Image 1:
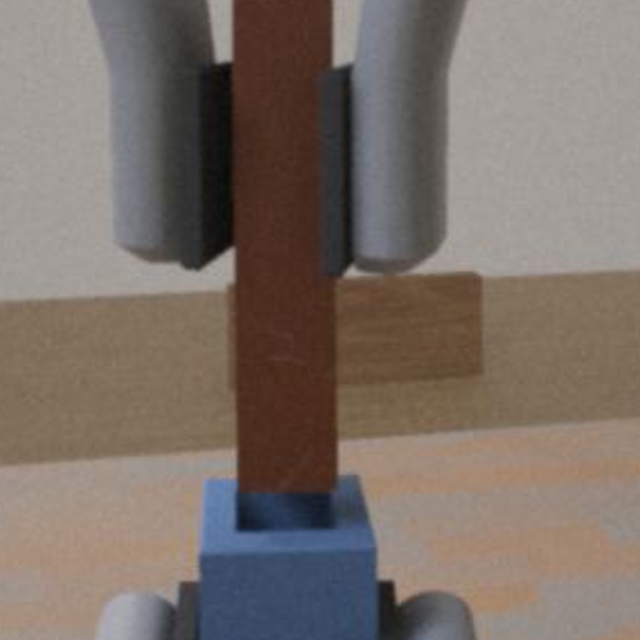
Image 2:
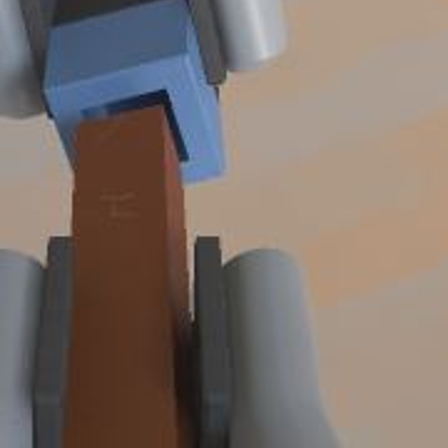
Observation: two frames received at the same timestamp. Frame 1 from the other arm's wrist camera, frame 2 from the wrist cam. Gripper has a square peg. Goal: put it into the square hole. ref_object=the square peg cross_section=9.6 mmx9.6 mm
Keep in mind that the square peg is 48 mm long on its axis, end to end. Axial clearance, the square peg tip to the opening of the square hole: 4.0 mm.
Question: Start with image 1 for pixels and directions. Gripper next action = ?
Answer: Tilt the square peg's rear end 4 degrees nearer to the camera, pivoting on its tip. Twist it 2 degrees anticlockwise, as seen from its rear end. Move the square peg 1.4 mm further from the camera. Then push it straight in.

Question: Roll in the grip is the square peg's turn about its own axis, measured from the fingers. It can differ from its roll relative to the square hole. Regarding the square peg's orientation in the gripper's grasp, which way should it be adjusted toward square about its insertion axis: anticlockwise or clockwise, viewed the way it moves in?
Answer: Clockwise

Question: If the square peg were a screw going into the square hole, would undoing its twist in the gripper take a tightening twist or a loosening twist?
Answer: It would take a tightening twist of 15 degrees.
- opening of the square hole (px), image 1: (284, 508)
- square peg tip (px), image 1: (287, 474)
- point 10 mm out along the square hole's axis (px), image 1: (284, 411)
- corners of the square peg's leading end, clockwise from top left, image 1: (240, 459), (333, 458), (338, 490), (236, 492)
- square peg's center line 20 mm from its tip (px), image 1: (285, 272)
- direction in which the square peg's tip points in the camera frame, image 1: [0.01, 1.00, 0.01]
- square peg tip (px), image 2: (130, 148)
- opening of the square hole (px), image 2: (135, 135)
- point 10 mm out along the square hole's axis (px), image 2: (134, 194)
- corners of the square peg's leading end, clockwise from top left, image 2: (76, 123), (162, 104), (182, 172), (98, 191)
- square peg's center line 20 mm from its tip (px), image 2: (131, 291)
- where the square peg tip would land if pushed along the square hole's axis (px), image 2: (130, 125)
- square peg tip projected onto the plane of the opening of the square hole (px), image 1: (287, 514)
